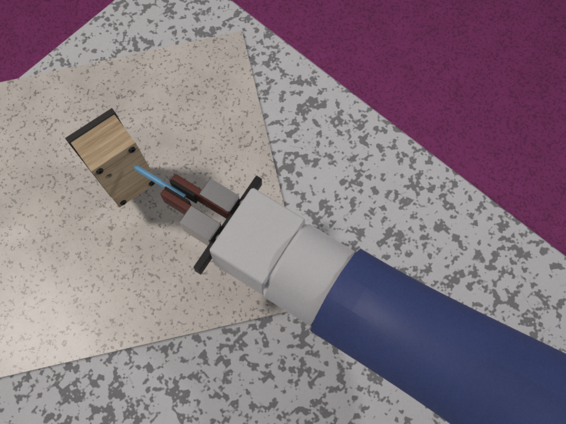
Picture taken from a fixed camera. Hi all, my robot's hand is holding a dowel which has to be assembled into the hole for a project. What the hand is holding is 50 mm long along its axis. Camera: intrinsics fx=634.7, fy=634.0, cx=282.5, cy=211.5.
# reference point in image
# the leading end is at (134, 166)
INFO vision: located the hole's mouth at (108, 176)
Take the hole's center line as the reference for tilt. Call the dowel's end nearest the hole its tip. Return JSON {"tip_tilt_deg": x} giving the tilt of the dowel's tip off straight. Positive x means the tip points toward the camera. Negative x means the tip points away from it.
{"tip_tilt_deg": 7}
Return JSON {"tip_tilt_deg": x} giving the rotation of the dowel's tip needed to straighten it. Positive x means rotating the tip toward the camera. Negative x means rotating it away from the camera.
{"tip_tilt_deg": -7}
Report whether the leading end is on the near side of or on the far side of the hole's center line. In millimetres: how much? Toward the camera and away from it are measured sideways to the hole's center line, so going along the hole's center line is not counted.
2.7 mm to the near side
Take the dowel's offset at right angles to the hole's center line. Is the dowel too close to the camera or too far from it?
Too close
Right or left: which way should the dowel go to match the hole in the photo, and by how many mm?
Left, 21.9 mm
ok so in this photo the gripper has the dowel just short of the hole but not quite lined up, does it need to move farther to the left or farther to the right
farther to the left
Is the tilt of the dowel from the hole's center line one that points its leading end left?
Yes
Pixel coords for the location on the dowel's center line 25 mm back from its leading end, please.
(159, 181)
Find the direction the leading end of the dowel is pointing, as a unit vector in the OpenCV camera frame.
[-0.85, -0.51, 0.13]
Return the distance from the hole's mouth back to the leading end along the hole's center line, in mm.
7.5
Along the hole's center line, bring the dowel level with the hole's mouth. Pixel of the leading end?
(129, 160)
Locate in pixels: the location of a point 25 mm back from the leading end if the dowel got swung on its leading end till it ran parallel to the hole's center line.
(150, 188)
